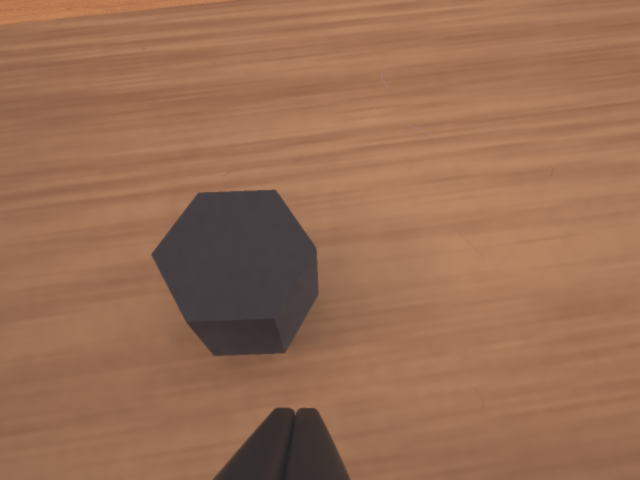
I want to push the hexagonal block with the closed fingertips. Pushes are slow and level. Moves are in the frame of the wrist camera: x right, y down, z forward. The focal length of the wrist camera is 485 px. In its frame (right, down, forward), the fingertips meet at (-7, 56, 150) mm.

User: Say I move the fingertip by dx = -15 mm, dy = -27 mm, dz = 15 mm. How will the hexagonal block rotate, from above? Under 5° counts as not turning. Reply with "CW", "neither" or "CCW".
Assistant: neither

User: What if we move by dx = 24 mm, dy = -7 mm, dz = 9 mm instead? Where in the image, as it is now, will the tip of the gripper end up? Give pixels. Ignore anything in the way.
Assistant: (370, 387)
